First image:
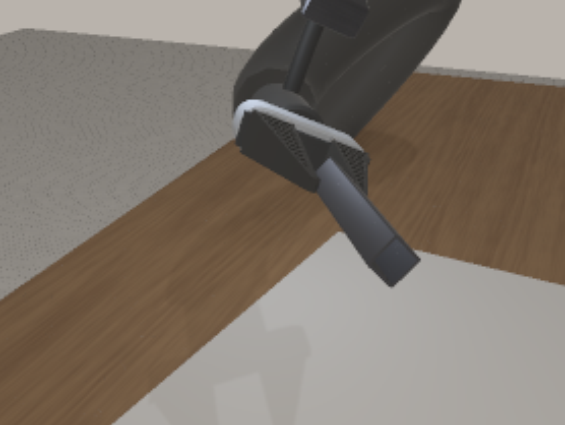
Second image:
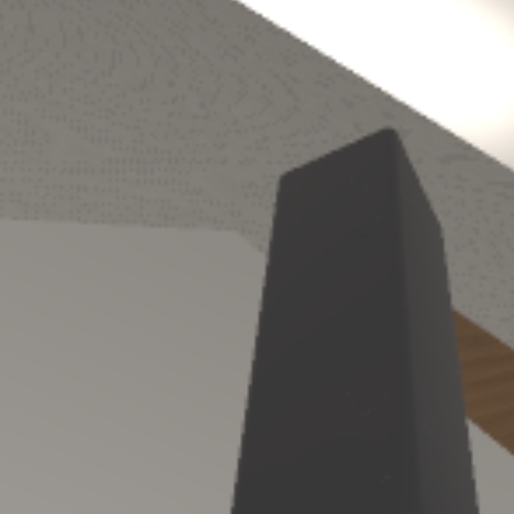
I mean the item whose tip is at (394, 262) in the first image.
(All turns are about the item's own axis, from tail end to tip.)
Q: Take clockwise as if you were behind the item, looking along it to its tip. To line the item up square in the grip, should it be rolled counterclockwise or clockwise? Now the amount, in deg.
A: clockwise, 25 deg
